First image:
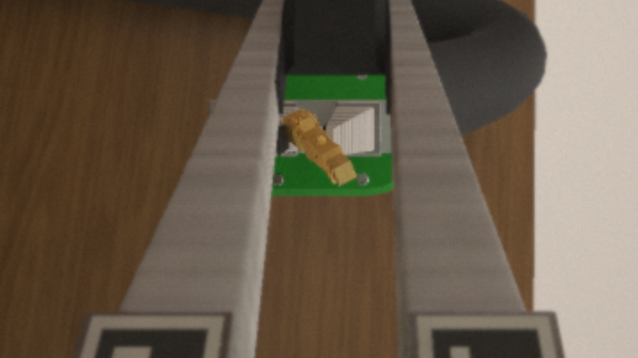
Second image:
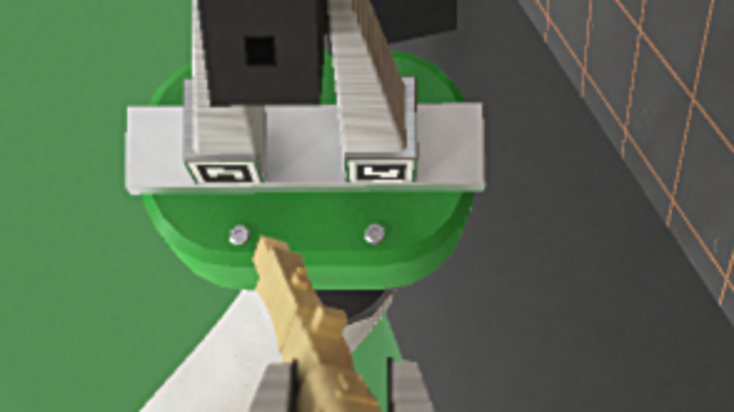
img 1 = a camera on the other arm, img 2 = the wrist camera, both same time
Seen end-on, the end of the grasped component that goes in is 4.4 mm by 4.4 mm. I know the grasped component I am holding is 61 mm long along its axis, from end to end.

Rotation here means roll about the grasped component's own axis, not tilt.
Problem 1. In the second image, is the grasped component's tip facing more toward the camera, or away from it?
Away

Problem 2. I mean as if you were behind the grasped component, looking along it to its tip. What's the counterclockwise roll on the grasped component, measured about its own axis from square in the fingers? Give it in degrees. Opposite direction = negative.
-23

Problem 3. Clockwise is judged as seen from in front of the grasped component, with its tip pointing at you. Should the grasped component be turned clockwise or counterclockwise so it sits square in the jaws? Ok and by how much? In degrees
23 deg clockwise

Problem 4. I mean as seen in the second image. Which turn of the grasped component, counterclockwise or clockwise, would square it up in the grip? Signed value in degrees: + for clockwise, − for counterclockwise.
-23

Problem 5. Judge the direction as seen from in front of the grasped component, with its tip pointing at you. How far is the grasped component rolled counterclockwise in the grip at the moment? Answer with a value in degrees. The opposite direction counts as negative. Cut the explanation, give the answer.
23
